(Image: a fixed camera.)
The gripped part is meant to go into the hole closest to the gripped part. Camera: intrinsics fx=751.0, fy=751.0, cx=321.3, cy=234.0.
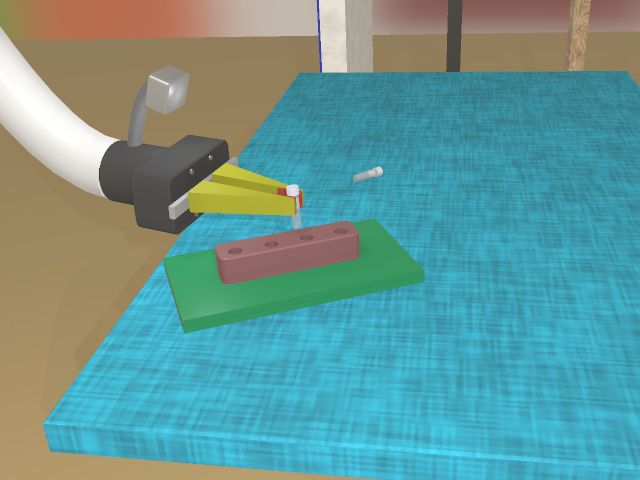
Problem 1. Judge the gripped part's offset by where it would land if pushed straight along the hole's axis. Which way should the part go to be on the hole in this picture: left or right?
right

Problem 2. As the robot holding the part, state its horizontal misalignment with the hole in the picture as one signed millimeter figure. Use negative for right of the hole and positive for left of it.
+8 mm

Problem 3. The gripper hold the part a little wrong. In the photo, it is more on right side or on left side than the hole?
Left side

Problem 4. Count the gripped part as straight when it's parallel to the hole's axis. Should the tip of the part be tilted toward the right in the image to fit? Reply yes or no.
no

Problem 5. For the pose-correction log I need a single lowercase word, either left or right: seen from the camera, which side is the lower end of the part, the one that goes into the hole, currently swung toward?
right

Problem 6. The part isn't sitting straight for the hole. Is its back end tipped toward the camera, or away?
Away

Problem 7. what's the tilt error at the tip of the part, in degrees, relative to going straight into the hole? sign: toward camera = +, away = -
+6°

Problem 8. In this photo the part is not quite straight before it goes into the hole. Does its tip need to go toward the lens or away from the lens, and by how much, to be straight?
Away from the lens, 6°

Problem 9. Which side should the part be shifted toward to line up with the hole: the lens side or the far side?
the lens side

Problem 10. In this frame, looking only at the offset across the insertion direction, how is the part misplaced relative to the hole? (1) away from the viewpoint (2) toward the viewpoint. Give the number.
1

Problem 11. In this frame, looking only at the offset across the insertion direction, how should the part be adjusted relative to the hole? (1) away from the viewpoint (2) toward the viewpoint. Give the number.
2
